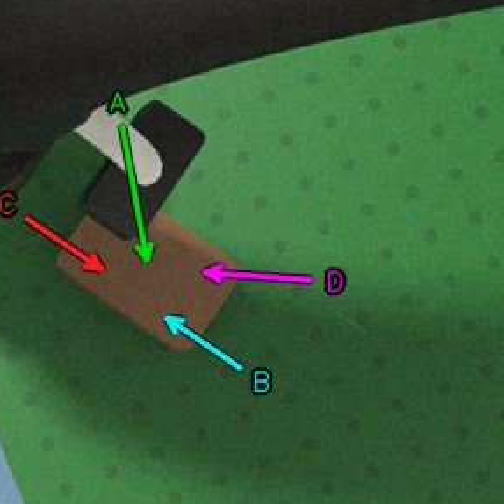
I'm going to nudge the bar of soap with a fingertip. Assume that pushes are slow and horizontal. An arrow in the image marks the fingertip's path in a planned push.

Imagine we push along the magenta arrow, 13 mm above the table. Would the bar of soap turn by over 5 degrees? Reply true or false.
false
